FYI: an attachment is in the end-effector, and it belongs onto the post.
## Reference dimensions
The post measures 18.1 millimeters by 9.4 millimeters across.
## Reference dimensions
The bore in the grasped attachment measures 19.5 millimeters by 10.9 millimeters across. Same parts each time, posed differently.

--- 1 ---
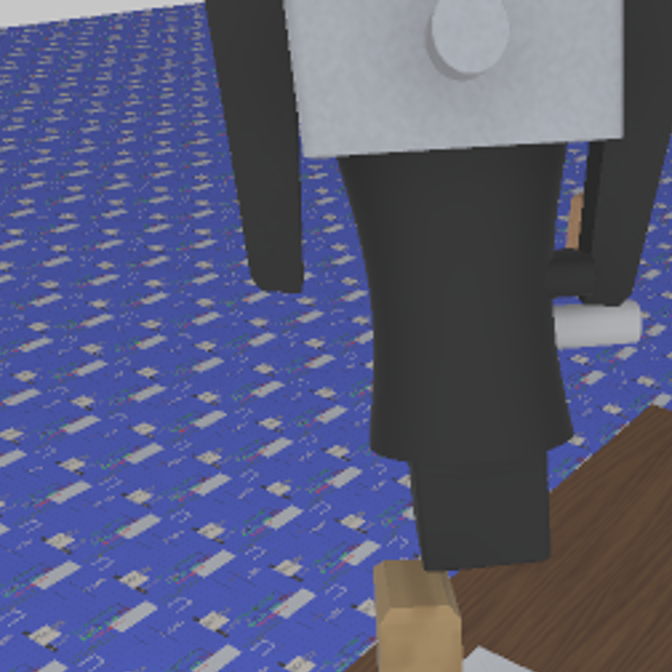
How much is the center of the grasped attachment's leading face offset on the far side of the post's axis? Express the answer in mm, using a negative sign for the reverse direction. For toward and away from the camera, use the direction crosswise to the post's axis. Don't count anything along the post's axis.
+10.9
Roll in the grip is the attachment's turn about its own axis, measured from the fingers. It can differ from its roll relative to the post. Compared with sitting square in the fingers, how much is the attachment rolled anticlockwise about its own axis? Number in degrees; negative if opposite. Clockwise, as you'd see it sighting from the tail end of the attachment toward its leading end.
0.0
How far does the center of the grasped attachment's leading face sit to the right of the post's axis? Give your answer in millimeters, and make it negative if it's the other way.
+8.0
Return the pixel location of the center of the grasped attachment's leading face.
(477, 533)

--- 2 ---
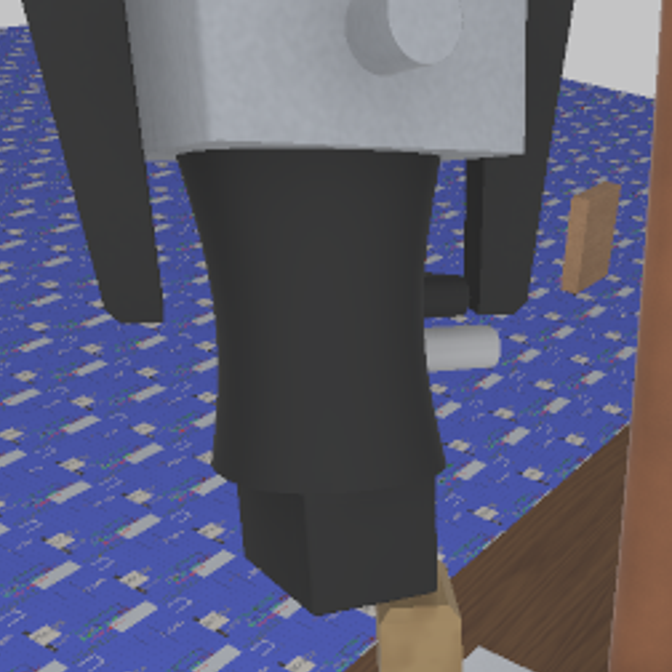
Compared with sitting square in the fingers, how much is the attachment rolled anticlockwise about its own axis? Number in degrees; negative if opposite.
+15.4
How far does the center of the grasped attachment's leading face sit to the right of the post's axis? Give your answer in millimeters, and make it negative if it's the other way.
-9.3
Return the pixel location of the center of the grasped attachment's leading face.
(337, 573)

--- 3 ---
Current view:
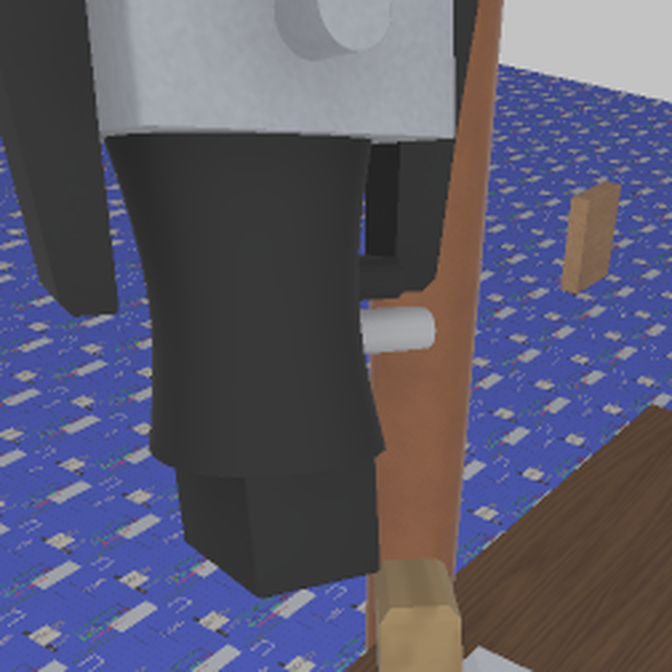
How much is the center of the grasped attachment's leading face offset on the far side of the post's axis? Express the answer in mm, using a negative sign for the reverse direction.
+3.8
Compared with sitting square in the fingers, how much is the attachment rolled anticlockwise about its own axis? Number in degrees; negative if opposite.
+0.7
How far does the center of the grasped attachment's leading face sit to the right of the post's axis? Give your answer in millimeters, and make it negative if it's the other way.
-16.1
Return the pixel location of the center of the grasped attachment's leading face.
(279, 556)

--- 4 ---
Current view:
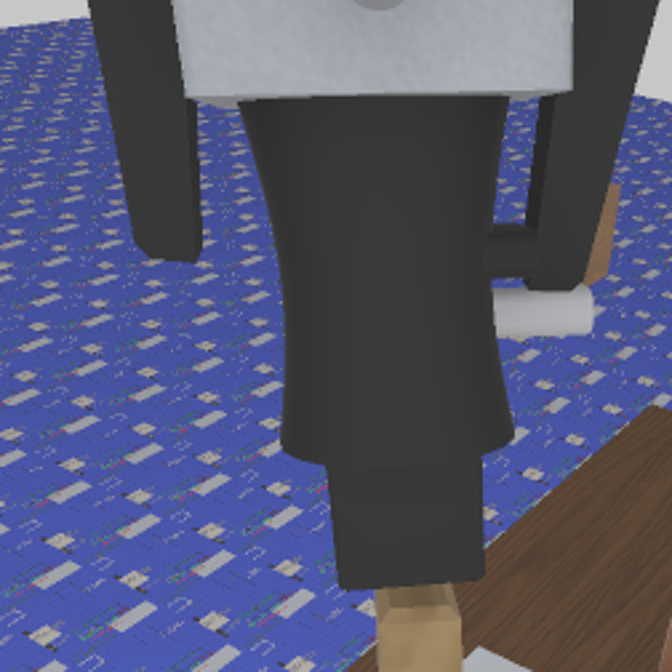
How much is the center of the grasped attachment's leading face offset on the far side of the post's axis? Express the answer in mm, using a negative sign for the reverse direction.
-3.5
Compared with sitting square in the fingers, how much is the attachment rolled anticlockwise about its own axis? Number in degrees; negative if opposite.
0.0
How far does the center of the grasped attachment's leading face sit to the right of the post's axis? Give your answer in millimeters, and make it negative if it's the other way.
-0.9
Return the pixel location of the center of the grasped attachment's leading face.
(405, 545)

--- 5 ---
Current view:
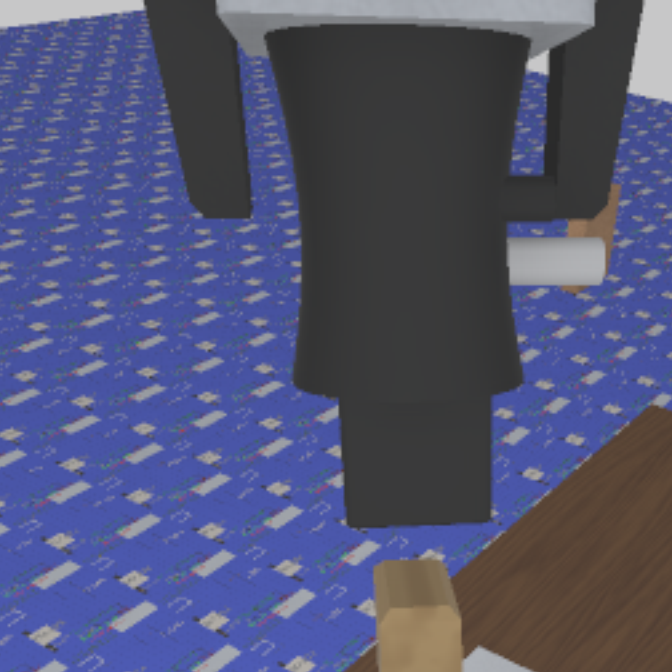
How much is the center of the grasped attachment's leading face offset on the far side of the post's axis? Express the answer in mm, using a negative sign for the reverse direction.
0.0
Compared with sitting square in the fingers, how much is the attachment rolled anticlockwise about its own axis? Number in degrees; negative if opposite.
0.0
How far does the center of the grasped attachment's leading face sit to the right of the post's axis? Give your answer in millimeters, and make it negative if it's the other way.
0.0
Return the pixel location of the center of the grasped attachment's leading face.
(411, 492)

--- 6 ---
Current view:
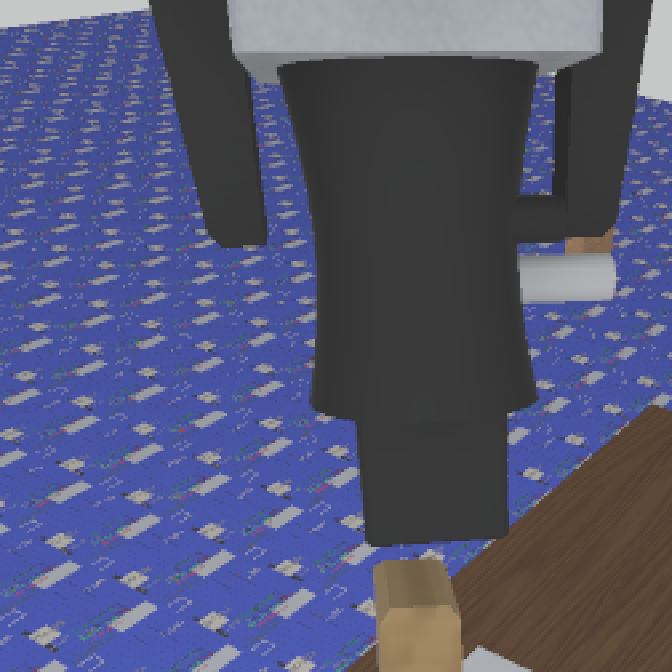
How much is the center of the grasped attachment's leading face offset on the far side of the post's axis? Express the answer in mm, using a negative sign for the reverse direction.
+0.8
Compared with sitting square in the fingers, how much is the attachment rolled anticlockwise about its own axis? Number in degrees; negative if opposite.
0.0
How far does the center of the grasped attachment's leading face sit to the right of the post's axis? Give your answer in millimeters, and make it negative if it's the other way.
+2.0
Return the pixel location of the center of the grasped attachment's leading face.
(429, 508)
